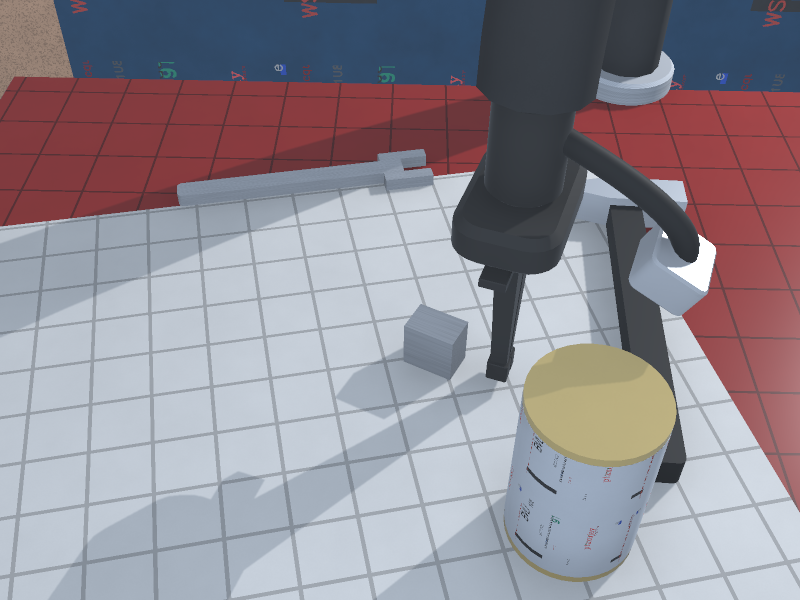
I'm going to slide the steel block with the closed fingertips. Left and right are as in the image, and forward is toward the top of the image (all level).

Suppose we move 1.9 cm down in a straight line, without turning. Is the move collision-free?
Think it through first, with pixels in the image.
Path of the gripper's tip: (499, 369) to (497, 388)
Height above the table: 0.8 cm to -1.1 cm
After 0.9 cm, a finger hits the table at (506, 380).
Answer: No
